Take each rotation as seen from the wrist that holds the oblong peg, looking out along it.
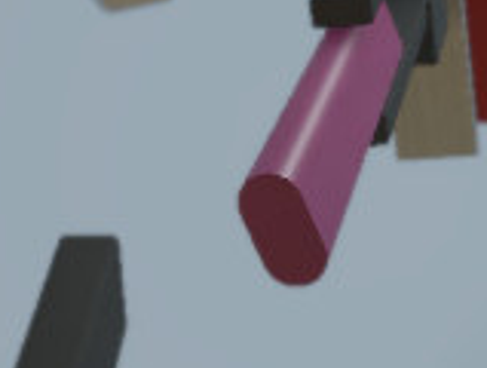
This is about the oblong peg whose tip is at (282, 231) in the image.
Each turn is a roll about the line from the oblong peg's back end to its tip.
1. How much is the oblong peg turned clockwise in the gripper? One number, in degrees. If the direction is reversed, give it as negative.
+15
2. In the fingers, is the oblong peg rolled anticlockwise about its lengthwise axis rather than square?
no
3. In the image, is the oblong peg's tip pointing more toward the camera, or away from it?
toward
